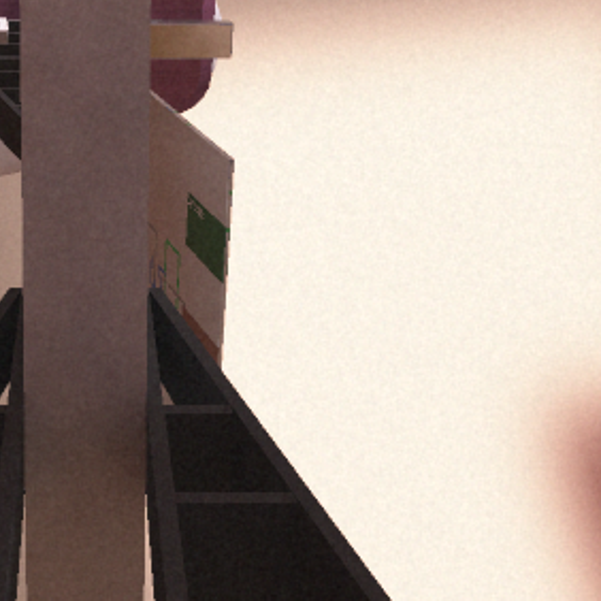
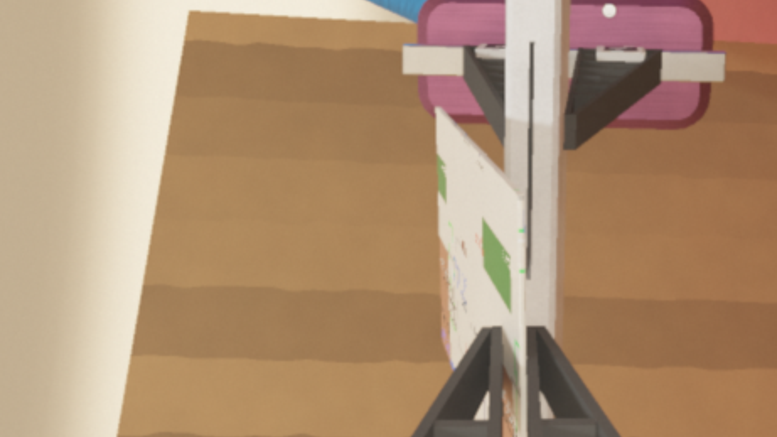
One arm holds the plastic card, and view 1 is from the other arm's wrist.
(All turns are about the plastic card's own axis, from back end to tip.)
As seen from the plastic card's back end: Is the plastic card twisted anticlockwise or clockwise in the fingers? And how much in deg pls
0 deg
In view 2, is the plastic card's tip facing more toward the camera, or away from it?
away
